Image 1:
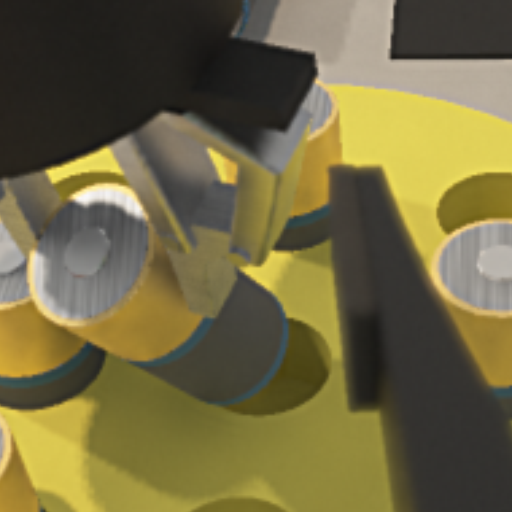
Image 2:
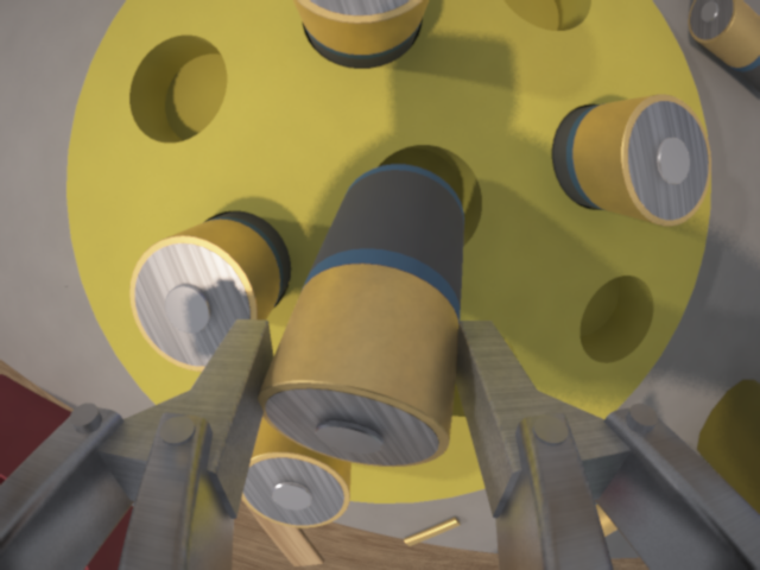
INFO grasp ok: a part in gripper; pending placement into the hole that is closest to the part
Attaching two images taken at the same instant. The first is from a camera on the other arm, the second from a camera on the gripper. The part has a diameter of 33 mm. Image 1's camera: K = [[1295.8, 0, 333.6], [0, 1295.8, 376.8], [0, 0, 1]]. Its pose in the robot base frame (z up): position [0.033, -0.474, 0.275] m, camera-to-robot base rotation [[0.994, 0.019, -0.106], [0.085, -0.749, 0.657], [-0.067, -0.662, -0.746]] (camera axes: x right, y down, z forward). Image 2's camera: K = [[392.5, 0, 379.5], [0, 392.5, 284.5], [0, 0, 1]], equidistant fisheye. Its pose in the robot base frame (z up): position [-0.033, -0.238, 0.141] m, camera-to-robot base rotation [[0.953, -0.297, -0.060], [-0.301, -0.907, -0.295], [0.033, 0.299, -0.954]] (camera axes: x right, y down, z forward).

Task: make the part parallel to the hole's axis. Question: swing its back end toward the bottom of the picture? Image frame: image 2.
No

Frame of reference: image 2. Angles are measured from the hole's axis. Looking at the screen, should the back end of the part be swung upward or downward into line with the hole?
upward
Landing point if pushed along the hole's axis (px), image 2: [400, 214]
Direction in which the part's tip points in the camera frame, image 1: [0.43, 0.29, 0.86]
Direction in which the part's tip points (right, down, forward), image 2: [0.18, -0.70, 0.69]

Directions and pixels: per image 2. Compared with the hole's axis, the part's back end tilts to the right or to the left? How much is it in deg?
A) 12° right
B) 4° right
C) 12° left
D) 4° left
C

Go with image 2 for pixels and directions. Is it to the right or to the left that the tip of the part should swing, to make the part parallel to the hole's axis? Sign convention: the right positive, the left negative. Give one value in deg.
-12

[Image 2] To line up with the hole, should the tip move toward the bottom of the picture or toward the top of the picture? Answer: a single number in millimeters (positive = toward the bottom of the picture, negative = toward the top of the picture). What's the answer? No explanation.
-2.8

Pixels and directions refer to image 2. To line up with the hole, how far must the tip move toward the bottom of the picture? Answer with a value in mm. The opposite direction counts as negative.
-2.8

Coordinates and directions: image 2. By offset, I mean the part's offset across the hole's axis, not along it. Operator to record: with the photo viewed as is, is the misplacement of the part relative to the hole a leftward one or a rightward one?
Leftward
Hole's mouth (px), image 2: [424, 204]
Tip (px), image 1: [231, 343]
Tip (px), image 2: [402, 218]
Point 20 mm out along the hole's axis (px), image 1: [256, 309]
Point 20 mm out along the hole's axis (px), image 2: [436, 213]
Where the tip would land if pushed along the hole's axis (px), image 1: [235, 365]
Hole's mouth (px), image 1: [264, 364]
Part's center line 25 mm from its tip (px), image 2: [386, 283]

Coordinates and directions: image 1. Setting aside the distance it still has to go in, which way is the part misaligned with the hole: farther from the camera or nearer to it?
Farther

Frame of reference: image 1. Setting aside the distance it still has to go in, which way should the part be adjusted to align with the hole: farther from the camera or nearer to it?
Nearer
